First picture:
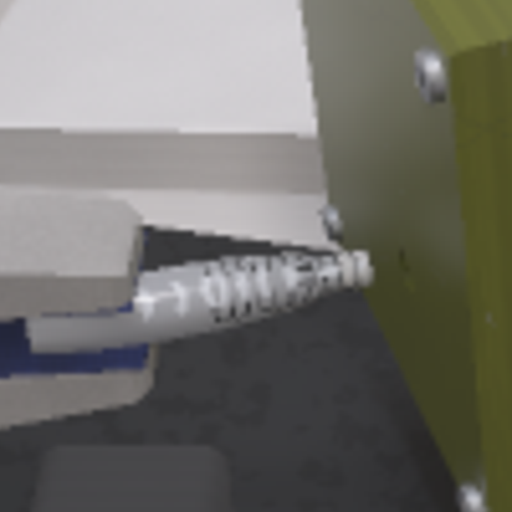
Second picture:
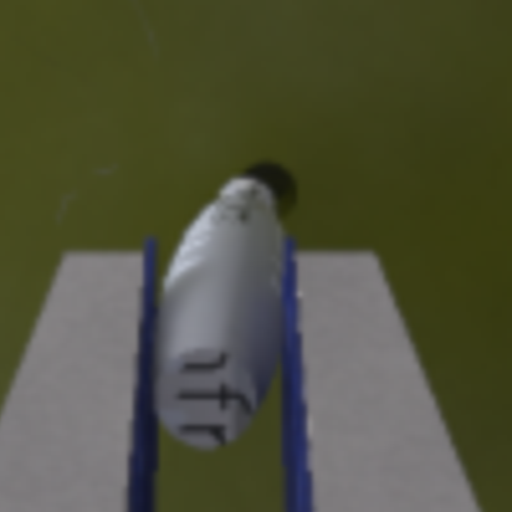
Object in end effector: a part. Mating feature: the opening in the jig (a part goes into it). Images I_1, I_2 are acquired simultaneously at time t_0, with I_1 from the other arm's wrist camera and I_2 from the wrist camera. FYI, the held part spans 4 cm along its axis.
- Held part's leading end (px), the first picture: (367, 267)
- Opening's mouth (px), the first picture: (405, 269)
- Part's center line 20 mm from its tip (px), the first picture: (202, 297)
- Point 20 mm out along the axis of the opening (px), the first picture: (244, 311)
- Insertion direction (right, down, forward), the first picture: [0.95, -0.26, 0.17]
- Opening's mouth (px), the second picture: (266, 192)
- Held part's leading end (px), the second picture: (246, 206)
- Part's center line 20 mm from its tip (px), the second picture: (229, 284)
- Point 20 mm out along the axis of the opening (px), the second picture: (274, 258)
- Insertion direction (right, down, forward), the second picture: [0.01, -0.03, 1.00]
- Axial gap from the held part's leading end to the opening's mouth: 4.5 mm
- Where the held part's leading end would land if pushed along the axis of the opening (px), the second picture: (245, 193)
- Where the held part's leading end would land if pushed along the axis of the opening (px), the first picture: (403, 257)
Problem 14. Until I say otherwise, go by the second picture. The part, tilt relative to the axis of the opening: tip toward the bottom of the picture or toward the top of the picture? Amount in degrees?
2° up
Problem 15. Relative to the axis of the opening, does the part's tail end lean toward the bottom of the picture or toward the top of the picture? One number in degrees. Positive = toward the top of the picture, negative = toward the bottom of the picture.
-2
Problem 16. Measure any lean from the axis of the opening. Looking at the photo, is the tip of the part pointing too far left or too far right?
It's pointing too far right.
